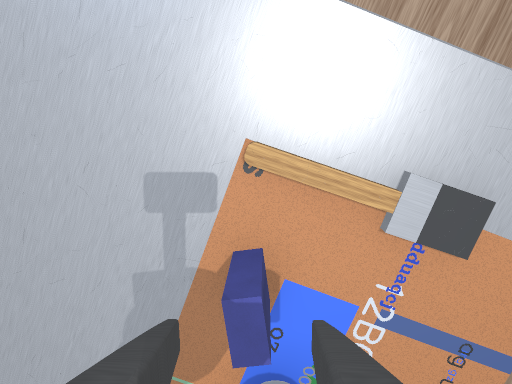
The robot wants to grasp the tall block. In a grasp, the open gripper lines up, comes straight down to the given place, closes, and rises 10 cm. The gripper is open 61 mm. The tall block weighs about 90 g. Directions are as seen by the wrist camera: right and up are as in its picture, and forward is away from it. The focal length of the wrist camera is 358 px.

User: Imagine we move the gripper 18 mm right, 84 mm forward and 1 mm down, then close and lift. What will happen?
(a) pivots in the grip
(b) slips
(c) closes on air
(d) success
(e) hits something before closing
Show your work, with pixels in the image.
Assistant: Open fingertips: (230, 287) and (318, 287)
Their height above the table: 56 mm
Way in: a finger hits the tall block at (224, 317).
Answer: e
